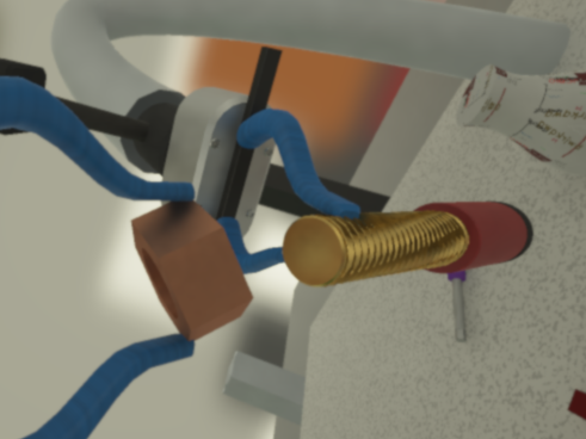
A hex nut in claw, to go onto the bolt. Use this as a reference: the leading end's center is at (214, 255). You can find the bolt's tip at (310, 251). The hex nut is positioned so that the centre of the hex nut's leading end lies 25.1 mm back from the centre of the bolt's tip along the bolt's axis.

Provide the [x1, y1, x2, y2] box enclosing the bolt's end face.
[282, 217, 341, 284]

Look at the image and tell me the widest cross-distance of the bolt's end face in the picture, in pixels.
68 px

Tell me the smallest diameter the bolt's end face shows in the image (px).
58 px

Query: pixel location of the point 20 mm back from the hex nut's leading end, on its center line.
(160, 282)

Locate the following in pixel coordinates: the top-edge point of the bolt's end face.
(305, 217)

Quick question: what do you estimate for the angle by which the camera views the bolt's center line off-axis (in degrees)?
36°

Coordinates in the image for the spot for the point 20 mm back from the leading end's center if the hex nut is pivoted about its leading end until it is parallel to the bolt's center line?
(165, 260)

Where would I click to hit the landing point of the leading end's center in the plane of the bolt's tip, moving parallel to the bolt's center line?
(267, 250)

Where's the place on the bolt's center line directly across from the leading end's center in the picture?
(256, 256)

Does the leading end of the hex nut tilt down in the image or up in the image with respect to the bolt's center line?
Up

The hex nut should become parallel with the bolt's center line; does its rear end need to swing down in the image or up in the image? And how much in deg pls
Up, 20°

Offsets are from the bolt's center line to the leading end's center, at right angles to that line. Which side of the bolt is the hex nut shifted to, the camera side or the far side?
The far side, 17.4 mm.

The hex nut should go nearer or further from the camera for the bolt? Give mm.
Nearer, 17.4 mm.

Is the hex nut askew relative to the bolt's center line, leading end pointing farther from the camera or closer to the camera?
Closer

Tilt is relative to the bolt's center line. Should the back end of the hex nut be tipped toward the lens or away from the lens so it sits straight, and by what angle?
Toward the lens, 26°
